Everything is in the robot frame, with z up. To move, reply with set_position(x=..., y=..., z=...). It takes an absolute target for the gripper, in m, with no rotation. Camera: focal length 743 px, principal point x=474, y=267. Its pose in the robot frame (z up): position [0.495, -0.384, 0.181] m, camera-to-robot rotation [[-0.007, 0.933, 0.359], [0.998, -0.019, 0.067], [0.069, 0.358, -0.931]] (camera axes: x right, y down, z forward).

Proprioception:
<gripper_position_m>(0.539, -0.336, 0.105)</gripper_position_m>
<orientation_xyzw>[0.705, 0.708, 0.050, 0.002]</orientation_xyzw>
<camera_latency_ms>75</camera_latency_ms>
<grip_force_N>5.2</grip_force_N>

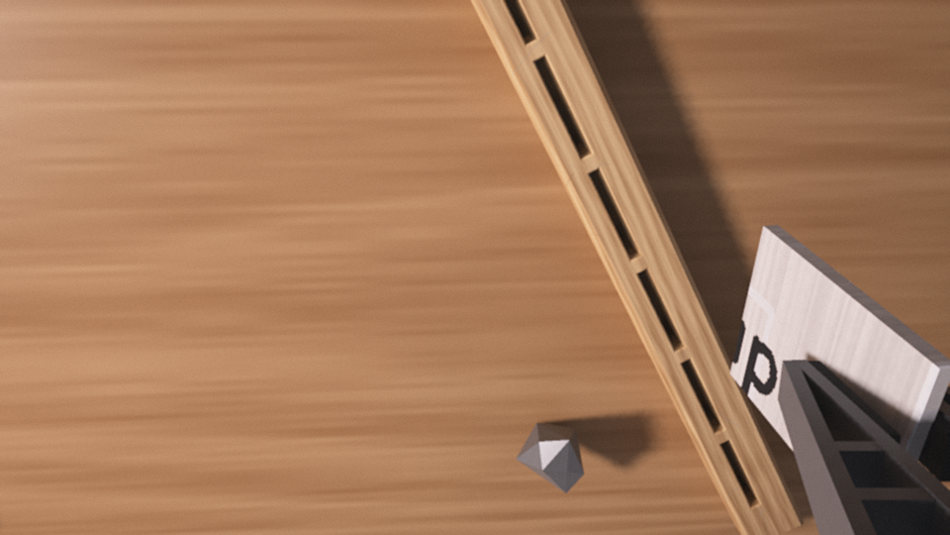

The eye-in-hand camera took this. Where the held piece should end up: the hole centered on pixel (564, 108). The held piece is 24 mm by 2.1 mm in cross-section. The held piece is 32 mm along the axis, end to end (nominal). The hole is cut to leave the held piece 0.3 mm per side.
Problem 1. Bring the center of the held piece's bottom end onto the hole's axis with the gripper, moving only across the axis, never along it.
set_position(x=0.524, y=-0.350, z=0.105)
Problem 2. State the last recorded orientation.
[0.705, 0.708, 0.050, 0.002]
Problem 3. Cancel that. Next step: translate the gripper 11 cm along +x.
set_position(x=0.649, y=-0.336, z=0.105)
